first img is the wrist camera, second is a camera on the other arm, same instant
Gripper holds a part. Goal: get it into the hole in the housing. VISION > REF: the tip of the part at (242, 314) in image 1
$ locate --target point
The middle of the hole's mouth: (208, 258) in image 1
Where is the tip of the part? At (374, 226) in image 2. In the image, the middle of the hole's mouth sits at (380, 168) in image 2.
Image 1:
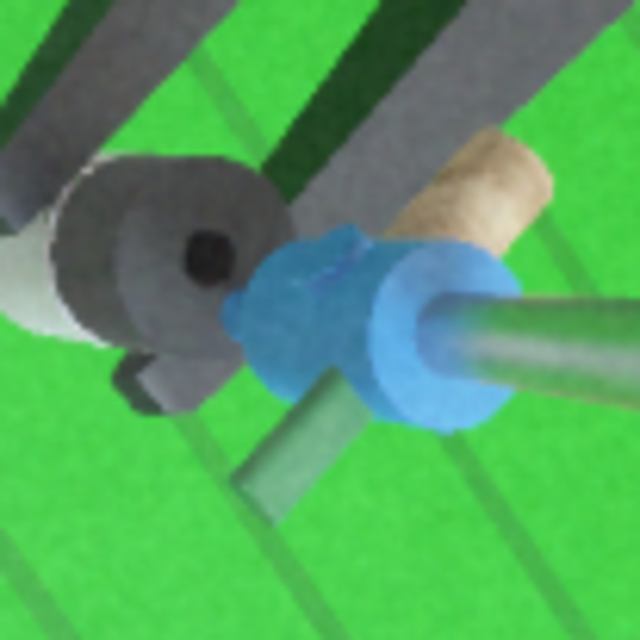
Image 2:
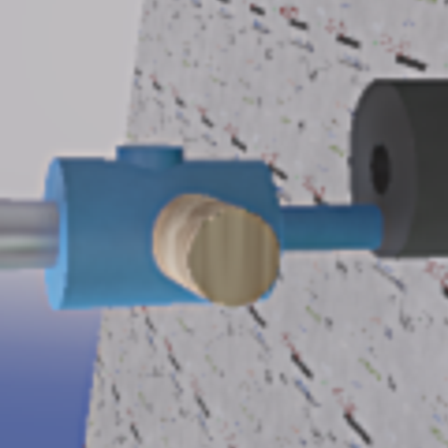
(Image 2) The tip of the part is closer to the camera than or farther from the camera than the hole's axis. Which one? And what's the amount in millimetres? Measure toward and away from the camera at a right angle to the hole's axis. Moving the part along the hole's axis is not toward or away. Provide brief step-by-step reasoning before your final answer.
Image 2: tip at (374, 226), hole at (380, 168)
Image 1: tip at (242, 314), hole at (208, 258)
Let g be the gap along the axis, d the offset away from image 2's camera, and s the offset downward in image 2
s ≈ 4.4 mm
In image 2 it looks 0.6 mm out along the axis: 0.93 g + 0.37 d - 0.01 s = 0.6
In image 1 it looks 3.6 mm across the axis (down is positive): 0.81 d + 0.59 s = 3.6
Solving: g = 0.2 mm, d = 1.2 mm
Answer: farther, 1.2 mm

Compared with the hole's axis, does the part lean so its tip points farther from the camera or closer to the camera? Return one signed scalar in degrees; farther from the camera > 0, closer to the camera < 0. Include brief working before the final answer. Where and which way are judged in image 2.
If it were straight, the part would be seen about 68° from end-on
It's seen about 68° from end-on
Its rear end leans 68 - 68 = 0°
Answer: 0

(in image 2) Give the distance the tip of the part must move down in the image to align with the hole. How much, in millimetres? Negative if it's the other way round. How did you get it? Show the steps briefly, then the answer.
Tip at (374, 226), hole at (380, 168)
Gap along the axis ≈ 0.2 mm
Pushed straight in, it lands at (377, 226)
Its miss has a component of 57.7 px down in the image
Scale that way ≈ 13.0 px/mm
Offset = 57.7 / 13.0 = 4.4 mm
Answer: -4.4
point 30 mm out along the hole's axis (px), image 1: (460, 282)
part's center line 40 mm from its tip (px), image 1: (608, 350)
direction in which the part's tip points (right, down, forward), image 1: [-0.45, 0.03, 0.89]
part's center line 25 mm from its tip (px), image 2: (56, 233)
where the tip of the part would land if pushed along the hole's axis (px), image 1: (241, 314)

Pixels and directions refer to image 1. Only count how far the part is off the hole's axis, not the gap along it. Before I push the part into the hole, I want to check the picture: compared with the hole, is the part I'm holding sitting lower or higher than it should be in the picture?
lower

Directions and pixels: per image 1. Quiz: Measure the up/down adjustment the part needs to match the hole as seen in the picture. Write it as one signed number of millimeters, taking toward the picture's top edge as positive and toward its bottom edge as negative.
+3.5 mm
